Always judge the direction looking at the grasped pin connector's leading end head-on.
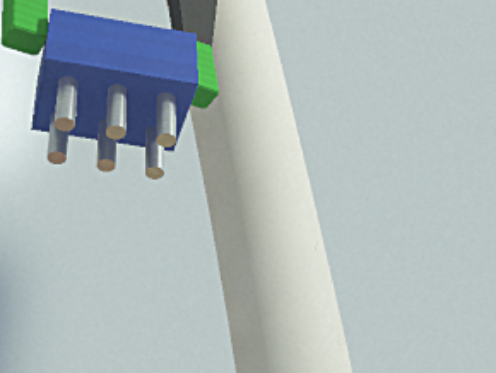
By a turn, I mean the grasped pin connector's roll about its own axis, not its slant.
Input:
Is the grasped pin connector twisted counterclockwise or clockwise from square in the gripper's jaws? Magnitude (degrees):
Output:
16° counterclockwise
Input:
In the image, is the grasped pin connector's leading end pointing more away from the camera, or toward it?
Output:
toward
